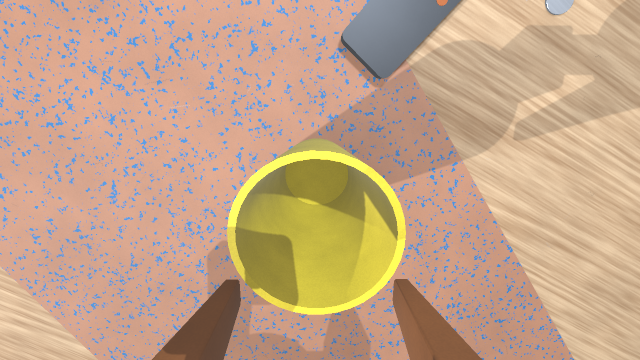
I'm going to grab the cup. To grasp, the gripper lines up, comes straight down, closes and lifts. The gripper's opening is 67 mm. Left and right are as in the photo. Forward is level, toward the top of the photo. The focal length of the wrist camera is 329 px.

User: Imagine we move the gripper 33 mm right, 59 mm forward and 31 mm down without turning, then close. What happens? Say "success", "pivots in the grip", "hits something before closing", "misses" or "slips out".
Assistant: hits something before closing

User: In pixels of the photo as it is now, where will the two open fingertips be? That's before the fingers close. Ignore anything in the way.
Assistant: [316, 144] and [455, 144]

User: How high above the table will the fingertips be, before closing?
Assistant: 89 mm

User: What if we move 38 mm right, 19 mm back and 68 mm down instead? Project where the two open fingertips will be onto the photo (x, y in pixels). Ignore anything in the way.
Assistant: [323, 253] and [426, 253]

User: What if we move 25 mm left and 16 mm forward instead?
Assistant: [178, 258] and [336, 258]

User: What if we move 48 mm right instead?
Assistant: [350, 290] and [502, 289]

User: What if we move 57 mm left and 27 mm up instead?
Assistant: [61, 337] and [250, 336]
